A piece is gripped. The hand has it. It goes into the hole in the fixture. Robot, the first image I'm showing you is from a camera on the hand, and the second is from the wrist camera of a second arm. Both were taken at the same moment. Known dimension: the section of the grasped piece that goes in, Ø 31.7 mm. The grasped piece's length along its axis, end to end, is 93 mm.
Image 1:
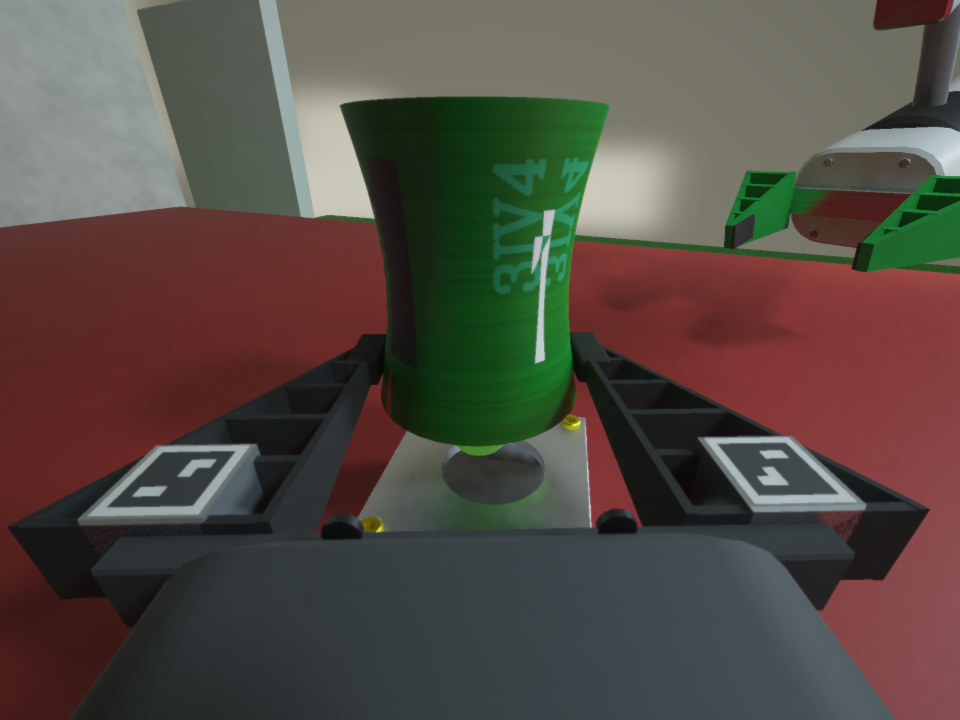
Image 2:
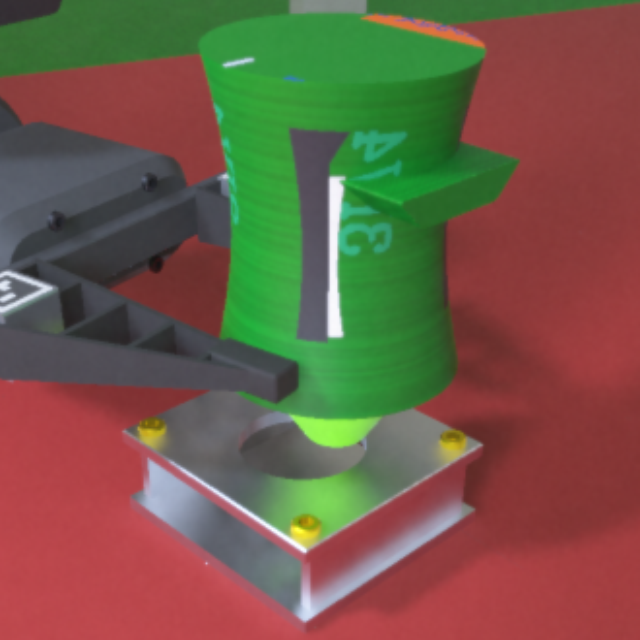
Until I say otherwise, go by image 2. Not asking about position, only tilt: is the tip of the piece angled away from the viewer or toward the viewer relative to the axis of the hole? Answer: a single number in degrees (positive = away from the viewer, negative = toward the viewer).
0
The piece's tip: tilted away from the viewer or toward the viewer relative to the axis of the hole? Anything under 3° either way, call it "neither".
neither
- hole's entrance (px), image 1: [493, 465]
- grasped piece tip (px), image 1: [479, 440]
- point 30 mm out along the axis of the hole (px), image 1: [494, 382]
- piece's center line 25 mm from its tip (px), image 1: [478, 373]
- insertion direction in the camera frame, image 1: [0.00, 0.89, 0.46]
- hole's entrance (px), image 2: [302, 442]
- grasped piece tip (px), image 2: [336, 430]
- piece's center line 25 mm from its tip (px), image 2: [337, 341]
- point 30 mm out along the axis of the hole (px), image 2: [302, 337]
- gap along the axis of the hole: 4.2 mm
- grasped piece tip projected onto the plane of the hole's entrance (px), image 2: [335, 444]
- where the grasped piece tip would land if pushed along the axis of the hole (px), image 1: [479, 450]
